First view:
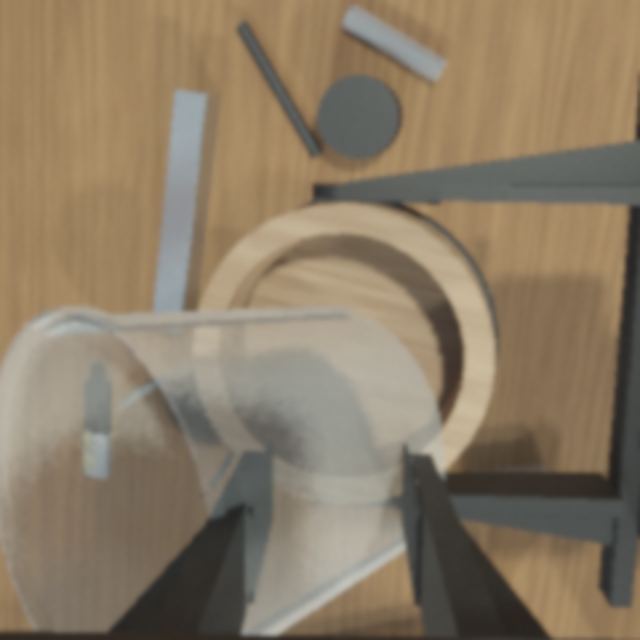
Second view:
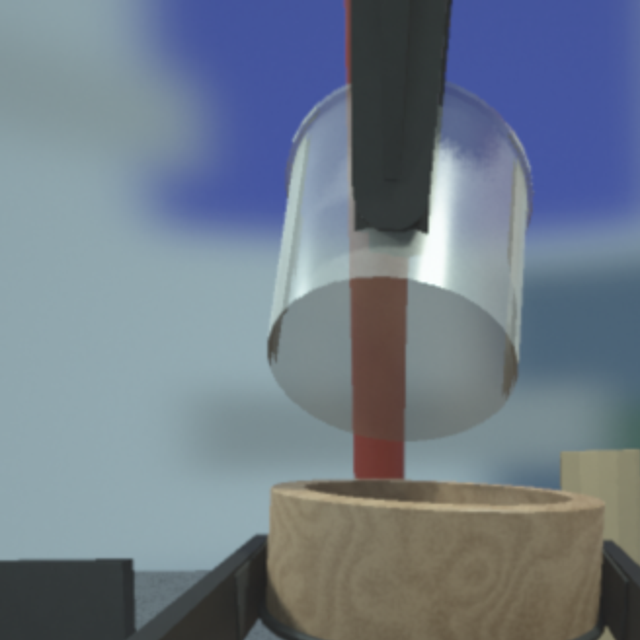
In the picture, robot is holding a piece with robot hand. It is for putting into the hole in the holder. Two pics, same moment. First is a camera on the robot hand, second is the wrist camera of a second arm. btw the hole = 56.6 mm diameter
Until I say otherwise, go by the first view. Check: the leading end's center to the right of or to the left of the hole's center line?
Right
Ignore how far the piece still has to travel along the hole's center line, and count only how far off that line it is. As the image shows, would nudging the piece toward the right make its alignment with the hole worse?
Yes
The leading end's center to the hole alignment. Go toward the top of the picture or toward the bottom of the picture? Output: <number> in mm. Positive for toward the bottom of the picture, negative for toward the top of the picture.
-10.4
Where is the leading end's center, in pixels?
(338, 434)
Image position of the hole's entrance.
(339, 358)
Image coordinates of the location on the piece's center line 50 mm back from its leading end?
(120, 503)
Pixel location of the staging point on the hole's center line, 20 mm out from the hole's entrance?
(323, 377)
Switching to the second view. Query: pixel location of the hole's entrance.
(438, 490)
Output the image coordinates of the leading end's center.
(394, 373)
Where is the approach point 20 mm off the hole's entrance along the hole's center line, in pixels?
(443, 397)
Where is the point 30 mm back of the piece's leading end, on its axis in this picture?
(403, 273)
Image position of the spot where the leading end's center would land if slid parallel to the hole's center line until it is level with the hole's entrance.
(388, 489)
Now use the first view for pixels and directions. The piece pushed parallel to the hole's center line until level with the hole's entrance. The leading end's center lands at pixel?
(355, 403)
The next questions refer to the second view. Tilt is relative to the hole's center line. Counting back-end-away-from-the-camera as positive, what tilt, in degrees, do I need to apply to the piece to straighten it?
-33 degrees
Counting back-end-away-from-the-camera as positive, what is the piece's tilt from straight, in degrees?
33 degrees
